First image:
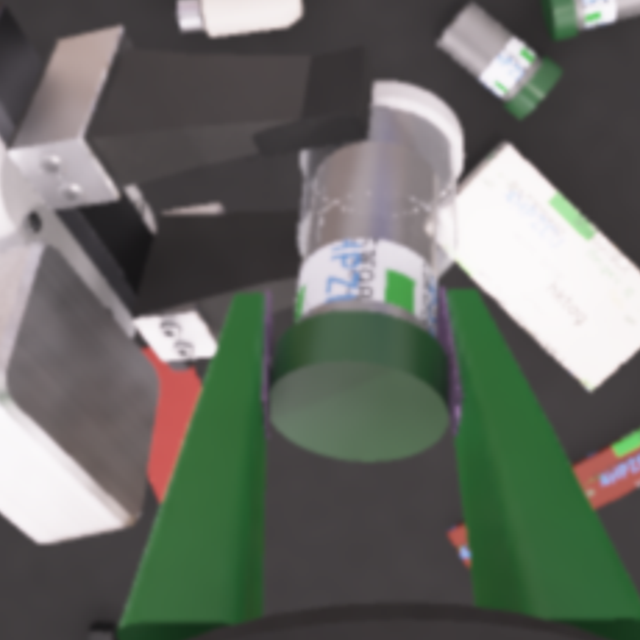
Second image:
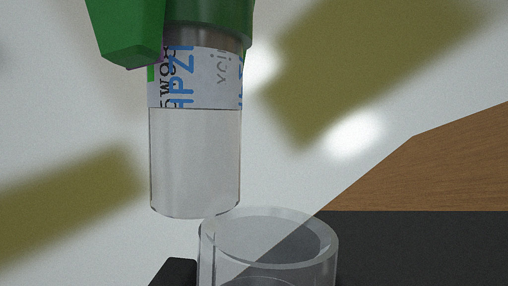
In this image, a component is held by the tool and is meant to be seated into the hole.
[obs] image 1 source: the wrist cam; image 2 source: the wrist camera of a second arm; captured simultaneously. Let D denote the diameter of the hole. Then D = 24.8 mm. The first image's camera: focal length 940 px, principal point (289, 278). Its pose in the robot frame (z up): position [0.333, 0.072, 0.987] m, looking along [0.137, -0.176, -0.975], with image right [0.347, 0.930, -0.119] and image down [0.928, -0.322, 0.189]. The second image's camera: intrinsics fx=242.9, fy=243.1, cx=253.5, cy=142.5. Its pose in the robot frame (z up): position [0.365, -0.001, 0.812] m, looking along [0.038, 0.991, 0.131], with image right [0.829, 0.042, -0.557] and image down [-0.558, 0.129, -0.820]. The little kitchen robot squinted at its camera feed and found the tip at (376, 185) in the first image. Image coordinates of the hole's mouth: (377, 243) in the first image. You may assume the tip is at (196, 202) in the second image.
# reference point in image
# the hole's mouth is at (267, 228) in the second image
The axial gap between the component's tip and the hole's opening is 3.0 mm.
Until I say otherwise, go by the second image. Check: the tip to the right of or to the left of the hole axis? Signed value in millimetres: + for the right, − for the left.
-17.5

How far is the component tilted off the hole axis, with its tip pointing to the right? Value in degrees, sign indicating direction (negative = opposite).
2

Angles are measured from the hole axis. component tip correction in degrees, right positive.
-2

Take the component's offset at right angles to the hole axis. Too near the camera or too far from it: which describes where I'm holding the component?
Too far from it.

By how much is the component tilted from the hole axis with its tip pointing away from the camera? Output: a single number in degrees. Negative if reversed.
1

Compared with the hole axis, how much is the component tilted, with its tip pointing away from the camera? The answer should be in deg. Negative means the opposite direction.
1
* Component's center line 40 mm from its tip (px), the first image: (360, 365)
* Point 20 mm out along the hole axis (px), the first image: (375, 323)
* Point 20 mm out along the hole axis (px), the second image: (272, 143)
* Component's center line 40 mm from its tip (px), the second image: (196, 41)
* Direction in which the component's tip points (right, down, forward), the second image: [-0.02, 0.99, 0.11]
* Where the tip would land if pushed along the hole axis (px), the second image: (196, 214)
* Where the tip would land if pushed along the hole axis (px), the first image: (376, 173)
